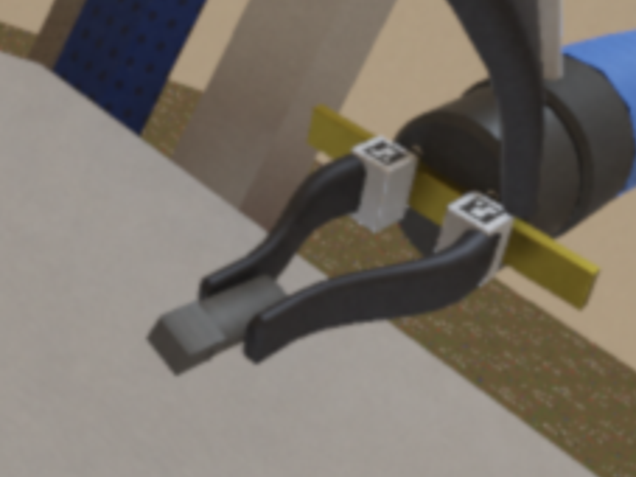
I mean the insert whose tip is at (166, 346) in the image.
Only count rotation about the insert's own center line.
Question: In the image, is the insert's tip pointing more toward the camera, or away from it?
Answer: Toward
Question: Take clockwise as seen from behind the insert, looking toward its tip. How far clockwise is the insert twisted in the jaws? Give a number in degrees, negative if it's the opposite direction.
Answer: -19
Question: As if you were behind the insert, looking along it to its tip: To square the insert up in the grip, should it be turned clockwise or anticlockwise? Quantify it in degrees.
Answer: Clockwise, 19°
